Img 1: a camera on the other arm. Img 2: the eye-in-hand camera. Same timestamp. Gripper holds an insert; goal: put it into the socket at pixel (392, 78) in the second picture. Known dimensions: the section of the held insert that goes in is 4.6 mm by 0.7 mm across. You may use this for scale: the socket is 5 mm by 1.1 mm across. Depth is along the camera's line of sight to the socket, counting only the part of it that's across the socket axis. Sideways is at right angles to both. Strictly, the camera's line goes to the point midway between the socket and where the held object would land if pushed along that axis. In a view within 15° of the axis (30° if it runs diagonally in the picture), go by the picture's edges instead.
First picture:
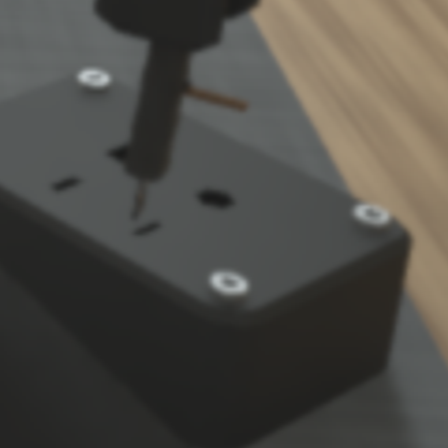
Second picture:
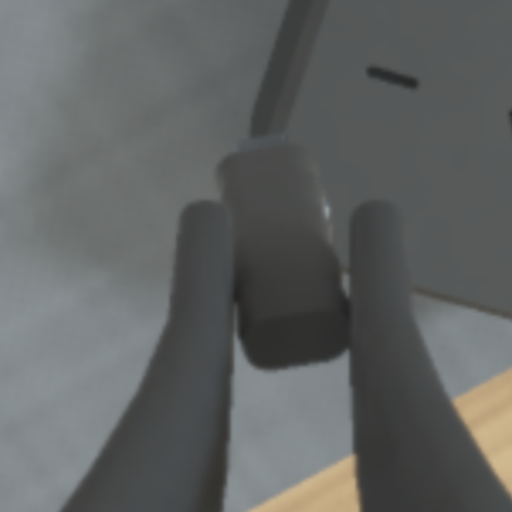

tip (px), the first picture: (137, 214)
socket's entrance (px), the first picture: (147, 229)
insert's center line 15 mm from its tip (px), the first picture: (159, 104)
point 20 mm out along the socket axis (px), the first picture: (166, 93)
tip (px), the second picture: (260, 140)
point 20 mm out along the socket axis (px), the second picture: (402, 168)
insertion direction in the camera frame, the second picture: [0.00, -0.34, 0.94]
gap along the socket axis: 9 mm
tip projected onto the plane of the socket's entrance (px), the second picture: (261, 102)
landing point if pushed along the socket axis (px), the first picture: (128, 274)
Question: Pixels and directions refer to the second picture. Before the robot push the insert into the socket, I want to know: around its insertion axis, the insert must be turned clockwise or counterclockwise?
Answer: Clockwise
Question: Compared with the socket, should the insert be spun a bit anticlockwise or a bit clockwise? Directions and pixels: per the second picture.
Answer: clockwise
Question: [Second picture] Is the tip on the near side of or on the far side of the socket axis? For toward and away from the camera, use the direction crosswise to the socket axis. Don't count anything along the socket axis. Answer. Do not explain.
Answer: far side
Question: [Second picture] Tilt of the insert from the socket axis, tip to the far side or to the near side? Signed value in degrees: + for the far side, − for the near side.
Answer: -1.8
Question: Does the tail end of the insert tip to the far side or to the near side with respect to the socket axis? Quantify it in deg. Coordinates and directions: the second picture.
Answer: 1.8 degrees to the far side
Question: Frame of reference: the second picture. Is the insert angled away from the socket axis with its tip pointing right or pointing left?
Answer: left
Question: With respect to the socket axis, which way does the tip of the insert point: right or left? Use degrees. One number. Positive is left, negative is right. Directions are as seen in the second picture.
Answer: 5.2
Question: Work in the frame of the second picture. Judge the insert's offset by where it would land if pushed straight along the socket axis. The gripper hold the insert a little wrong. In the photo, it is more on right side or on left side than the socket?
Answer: Left side
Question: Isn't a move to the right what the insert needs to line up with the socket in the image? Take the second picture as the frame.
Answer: Yes
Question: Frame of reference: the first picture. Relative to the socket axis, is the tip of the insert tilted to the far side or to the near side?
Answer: near side
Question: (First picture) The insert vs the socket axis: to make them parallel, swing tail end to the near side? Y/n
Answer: yes
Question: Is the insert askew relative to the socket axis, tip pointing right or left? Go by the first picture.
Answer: left
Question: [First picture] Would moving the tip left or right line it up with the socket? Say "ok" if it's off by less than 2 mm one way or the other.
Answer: ok
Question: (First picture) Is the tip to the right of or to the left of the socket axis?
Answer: left
